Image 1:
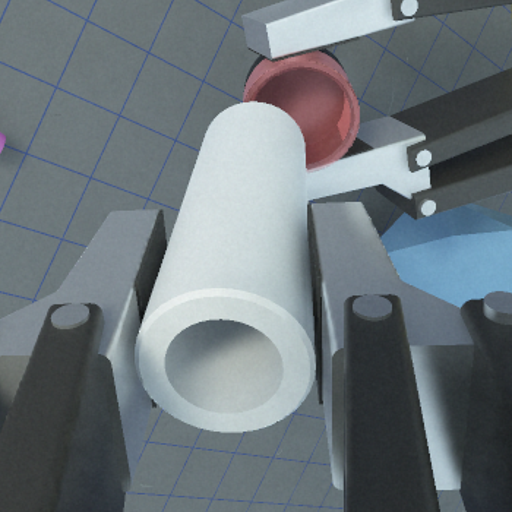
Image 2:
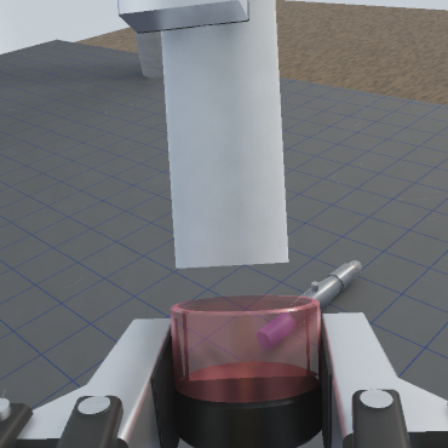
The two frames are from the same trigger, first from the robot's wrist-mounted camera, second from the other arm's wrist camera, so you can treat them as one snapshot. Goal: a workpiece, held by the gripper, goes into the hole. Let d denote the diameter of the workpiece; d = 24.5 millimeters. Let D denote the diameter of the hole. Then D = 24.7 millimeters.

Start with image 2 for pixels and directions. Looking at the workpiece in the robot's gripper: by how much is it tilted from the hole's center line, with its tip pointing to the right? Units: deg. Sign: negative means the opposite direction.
1
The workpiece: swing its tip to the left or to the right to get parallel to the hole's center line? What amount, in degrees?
1 degree left
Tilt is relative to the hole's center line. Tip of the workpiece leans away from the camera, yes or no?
No
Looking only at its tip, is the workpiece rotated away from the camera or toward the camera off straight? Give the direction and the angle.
Toward the camera, 2°
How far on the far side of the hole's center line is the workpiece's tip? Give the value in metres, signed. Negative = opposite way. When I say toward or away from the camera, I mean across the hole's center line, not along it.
0.0124
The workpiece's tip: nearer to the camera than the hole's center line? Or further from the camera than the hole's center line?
further
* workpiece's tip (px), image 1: (253, 150)
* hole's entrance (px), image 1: (300, 119)
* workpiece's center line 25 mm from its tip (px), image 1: (247, 196)
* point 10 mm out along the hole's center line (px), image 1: (302, 133)
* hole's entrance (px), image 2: (245, 302)
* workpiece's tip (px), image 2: (232, 265)
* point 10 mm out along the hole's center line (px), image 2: (243, 251)
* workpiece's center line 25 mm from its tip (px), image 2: (225, 149)
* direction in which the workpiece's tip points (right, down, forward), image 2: [0.05, 1.00, 0.06]
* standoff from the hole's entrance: 0.0069 m
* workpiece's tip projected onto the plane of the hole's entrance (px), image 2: (233, 296)
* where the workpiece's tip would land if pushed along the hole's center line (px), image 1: (254, 140)
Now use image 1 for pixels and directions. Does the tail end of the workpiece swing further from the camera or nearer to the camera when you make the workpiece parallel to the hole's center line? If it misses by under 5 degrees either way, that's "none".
none
